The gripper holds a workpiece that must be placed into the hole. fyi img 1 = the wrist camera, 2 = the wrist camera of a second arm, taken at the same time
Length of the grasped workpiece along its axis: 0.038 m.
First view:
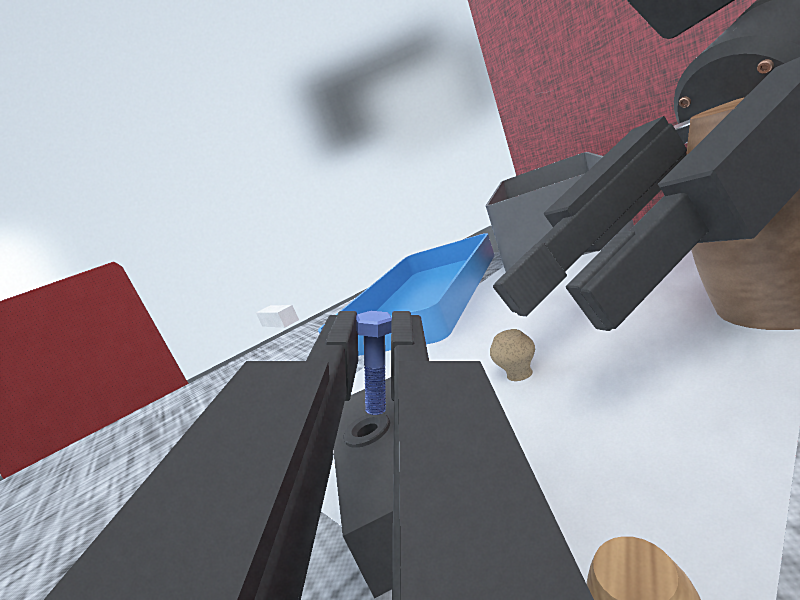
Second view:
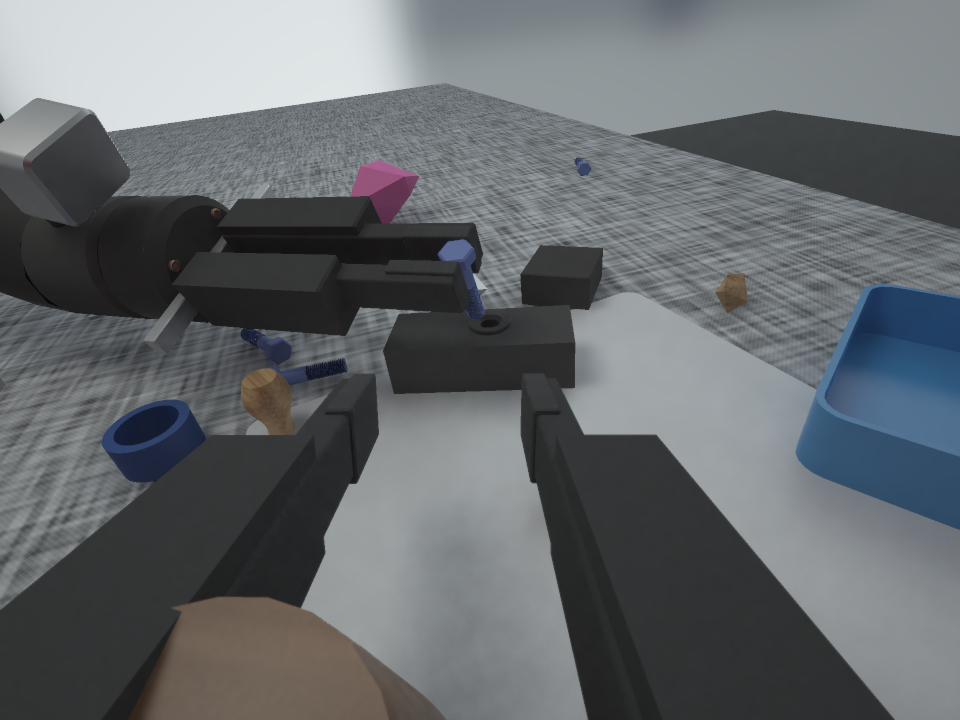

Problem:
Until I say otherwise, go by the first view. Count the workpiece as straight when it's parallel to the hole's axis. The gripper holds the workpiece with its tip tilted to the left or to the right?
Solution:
The tip is tilted to the left.

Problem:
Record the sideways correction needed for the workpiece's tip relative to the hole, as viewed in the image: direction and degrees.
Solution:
Right, 19.4°

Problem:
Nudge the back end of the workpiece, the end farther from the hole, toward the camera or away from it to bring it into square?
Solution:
Away from it

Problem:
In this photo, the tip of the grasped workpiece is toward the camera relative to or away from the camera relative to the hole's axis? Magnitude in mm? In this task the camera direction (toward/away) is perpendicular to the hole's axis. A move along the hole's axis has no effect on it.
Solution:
5 mm toward

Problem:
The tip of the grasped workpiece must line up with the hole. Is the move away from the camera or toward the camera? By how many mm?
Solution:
5 mm away

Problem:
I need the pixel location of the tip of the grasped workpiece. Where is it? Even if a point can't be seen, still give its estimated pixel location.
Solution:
[375, 409]

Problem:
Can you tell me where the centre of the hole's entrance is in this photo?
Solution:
[365, 426]

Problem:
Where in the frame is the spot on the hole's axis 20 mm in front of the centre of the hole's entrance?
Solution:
[346, 383]

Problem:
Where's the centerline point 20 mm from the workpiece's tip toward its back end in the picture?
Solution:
[374, 361]

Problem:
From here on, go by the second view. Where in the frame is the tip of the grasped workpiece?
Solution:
[476, 313]

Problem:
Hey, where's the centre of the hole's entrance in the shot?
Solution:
[489, 320]

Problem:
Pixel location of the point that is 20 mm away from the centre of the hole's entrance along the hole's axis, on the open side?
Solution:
[485, 281]

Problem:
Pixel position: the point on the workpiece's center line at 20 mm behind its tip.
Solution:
[465, 282]

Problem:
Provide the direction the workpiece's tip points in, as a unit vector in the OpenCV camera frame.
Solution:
[0.21, 0.57, 0.79]

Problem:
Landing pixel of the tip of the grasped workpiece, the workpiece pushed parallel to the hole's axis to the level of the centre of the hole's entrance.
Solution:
[477, 328]

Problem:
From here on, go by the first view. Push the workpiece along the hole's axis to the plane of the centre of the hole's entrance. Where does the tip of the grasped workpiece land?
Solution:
[382, 426]

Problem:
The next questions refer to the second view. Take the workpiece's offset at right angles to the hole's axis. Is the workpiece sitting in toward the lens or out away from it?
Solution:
in

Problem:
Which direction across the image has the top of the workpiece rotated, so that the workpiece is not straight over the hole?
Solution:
Left
